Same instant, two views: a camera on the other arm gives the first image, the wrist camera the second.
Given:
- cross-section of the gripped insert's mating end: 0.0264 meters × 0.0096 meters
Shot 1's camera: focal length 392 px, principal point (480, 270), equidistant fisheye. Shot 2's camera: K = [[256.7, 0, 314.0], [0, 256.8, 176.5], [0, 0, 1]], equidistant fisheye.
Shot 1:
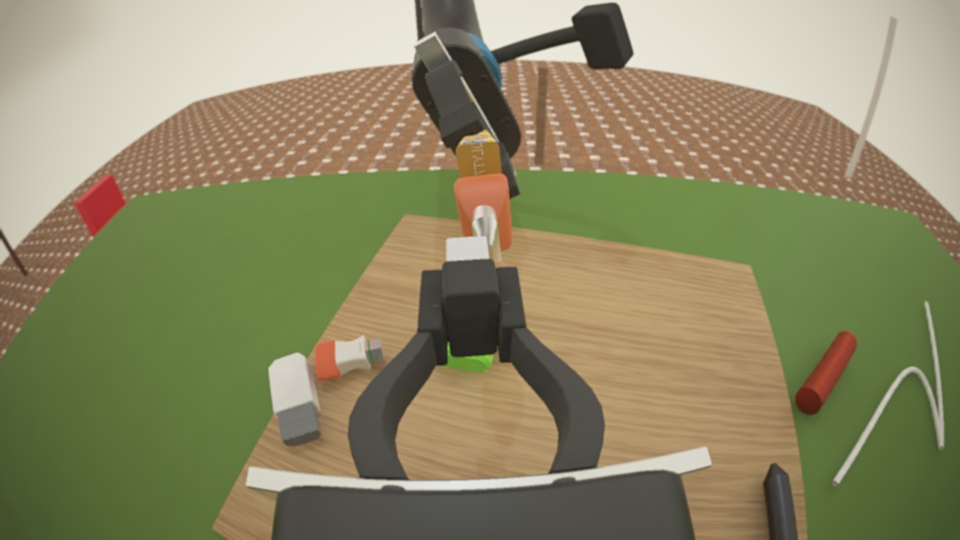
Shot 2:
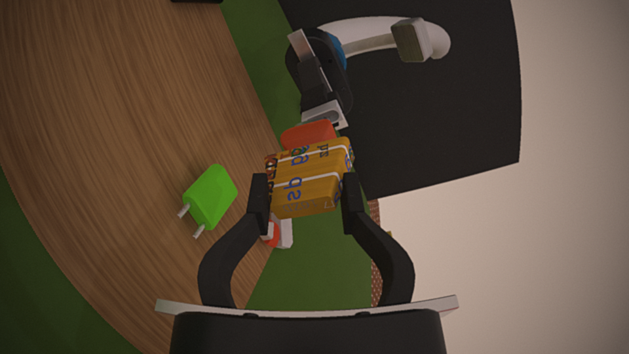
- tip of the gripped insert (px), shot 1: (488, 254)
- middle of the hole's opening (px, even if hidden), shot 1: (467, 270)
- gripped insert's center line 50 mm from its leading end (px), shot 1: (482, 184)
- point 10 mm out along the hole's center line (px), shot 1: (466, 250)
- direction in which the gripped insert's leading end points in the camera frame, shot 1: [0.04, 0.69, -0.72]
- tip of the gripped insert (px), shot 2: (312, 121)
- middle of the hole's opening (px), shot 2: (322, 119)
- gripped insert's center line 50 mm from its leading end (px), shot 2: (307, 168)
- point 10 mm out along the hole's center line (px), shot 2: (322, 127)
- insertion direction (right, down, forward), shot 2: [0.01, -0.71, 0.71]
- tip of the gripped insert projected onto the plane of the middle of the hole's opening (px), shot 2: (313, 113)
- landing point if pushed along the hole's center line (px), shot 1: (491, 276)
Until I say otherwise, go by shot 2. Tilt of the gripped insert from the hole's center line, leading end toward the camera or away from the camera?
away
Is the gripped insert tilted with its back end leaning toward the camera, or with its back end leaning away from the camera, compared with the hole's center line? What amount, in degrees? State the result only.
toward, 2°
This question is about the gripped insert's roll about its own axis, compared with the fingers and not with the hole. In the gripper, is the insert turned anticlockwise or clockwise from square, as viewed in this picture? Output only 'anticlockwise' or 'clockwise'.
anticlockwise
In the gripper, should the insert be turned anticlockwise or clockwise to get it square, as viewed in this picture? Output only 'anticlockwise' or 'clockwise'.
clockwise
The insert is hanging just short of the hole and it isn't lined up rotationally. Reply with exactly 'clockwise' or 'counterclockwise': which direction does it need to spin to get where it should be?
counterclockwise
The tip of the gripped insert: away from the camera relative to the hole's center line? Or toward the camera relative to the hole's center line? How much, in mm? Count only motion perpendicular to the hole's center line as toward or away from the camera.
toward, 6 mm
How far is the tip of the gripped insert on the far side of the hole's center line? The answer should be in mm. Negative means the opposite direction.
-6
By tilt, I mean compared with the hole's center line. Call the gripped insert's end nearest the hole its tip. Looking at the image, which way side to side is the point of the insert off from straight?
Right
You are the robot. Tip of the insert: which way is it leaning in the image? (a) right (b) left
a
